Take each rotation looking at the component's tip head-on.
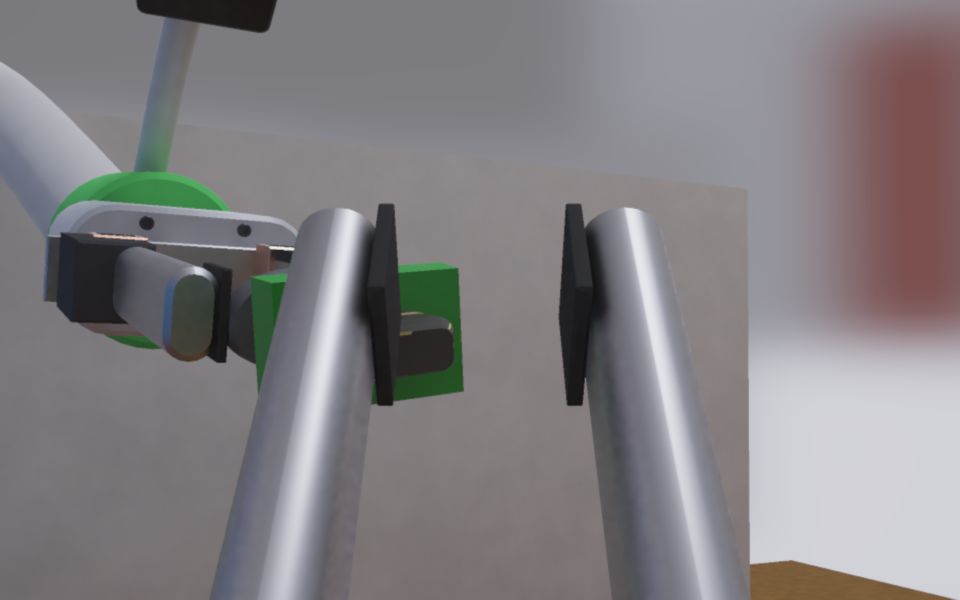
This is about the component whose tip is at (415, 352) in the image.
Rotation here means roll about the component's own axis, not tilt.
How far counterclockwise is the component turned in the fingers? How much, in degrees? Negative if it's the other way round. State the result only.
7
